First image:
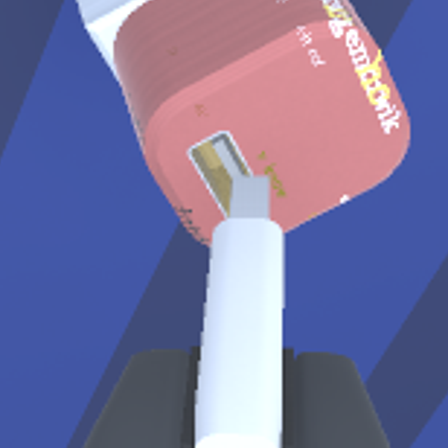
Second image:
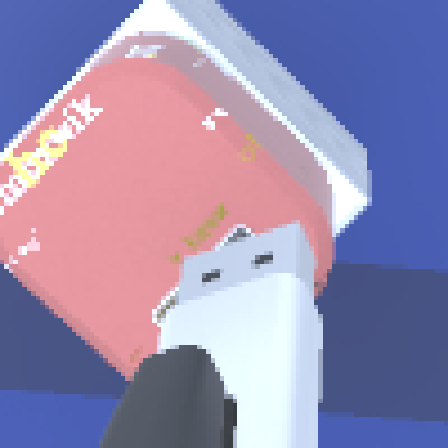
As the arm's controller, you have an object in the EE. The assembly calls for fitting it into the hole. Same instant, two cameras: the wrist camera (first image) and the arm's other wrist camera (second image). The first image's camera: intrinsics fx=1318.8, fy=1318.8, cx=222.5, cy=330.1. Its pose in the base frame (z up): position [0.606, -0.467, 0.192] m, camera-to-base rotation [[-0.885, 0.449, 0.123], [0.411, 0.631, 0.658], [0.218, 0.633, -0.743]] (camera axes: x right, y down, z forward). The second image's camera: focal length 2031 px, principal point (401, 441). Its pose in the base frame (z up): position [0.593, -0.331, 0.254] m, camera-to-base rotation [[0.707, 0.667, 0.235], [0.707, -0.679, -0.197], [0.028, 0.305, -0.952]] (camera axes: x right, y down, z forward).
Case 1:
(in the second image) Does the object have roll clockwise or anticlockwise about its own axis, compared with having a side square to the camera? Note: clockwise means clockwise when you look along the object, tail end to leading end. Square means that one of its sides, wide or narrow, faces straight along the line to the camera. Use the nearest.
Anticlockwise

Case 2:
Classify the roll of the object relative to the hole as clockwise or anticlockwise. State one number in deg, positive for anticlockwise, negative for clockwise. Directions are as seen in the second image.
-25

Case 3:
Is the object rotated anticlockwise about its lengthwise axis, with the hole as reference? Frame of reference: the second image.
No

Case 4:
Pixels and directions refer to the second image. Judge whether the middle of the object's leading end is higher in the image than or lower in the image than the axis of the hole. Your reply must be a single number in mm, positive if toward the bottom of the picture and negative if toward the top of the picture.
-3.6

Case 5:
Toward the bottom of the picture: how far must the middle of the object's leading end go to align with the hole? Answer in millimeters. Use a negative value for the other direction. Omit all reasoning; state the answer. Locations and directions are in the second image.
3.6

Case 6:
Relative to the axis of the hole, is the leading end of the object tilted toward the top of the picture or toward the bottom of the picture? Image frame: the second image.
Up

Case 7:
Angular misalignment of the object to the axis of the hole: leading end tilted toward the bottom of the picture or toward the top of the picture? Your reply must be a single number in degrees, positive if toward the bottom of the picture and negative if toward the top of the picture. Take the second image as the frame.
-16
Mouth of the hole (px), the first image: (228, 177)
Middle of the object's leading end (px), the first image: (250, 218)
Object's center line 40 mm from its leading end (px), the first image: (240, 416)
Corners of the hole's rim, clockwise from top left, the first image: (188, 150), (225, 130), (266, 203), (231, 222)
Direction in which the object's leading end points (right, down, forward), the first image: [0.04, -0.56, 0.83]
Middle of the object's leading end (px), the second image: (249, 258)
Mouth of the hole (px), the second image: (215, 288)
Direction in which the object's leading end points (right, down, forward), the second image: [-0.01, -0.56, 0.83]
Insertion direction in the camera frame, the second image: [-0.03, -0.31, 0.95]
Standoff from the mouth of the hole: 2.7 mm
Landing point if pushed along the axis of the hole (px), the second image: (250, 252)
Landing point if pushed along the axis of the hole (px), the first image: (245, 205)

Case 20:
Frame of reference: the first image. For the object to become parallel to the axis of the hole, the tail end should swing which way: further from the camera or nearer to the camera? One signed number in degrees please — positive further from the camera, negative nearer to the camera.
11

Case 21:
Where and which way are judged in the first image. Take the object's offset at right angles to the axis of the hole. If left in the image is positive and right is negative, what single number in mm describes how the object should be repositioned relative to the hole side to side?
+0.6 mm

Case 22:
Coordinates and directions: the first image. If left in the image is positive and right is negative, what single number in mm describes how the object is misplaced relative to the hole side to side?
-0.6 mm
